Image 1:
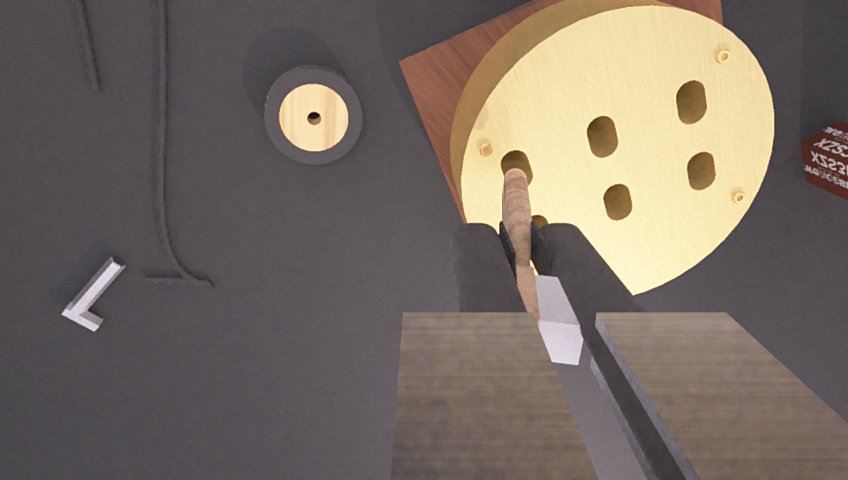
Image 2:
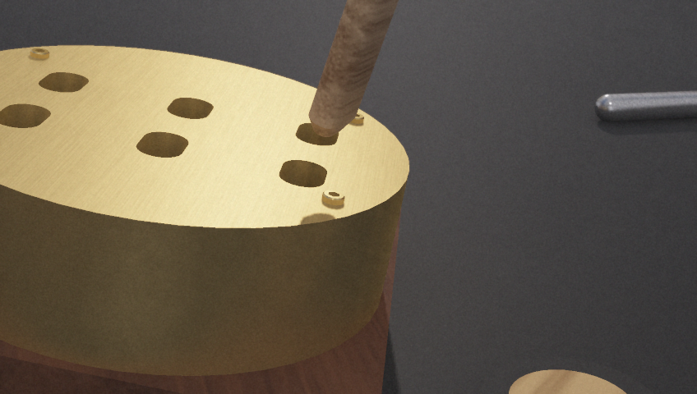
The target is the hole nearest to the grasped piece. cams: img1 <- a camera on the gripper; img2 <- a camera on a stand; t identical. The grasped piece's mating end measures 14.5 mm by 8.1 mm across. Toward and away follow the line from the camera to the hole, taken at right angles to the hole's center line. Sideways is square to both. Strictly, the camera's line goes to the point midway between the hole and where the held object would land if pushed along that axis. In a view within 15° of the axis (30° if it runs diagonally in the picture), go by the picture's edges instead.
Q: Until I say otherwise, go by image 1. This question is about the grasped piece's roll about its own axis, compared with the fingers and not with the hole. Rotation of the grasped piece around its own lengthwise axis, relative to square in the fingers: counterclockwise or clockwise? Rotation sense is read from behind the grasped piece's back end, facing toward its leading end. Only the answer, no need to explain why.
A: clockwise

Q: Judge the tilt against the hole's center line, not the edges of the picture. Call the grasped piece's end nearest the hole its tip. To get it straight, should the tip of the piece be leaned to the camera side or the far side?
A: Lean it 13° to the camera side.

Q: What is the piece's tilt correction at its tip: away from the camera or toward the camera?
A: The tip needs 13° toward the camera.

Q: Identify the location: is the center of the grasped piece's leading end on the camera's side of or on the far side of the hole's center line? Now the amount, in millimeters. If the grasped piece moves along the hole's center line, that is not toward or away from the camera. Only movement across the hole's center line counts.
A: camera's side, 2.1 mm

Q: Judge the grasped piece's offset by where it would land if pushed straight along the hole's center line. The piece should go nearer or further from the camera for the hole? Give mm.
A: Further, 2.1 mm.

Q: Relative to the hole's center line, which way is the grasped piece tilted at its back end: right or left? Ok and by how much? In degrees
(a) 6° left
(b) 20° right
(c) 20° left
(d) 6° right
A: a

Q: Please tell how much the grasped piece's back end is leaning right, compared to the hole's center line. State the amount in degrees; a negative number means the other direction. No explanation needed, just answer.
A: -6

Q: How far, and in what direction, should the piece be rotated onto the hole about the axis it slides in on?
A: 25 degrees counterclockwise

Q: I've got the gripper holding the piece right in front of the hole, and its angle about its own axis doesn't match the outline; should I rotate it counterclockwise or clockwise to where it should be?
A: Rotate it 25° counterclockwise.
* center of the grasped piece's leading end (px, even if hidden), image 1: (513, 184)
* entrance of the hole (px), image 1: (516, 170)
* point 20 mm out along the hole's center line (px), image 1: (529, 192)
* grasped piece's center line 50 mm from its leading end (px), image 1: (517, 232)
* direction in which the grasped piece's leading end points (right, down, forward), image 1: [0.12, -0.37, 0.92]
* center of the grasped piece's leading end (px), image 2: (327, 128)
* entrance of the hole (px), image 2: (303, 173)
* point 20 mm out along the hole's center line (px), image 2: (317, 95)
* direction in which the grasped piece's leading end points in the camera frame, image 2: [-0.30, 0.78, 0.55]
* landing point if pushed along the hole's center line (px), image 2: (318, 178)
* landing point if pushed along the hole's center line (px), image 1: (506, 170)
